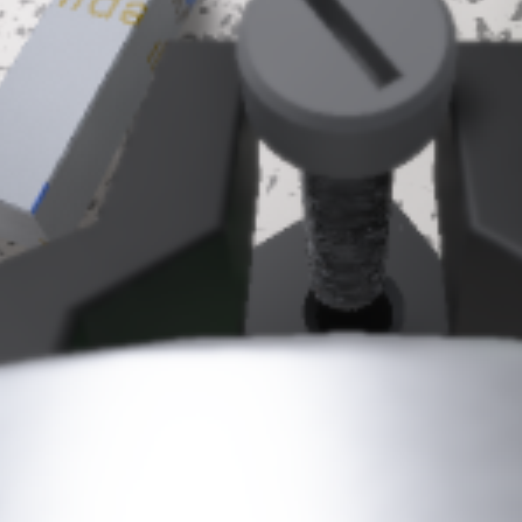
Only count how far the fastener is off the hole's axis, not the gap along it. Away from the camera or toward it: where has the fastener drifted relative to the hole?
Away from it

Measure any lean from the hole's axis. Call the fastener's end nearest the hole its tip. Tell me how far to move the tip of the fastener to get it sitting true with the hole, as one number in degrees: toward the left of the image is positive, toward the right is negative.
-2°
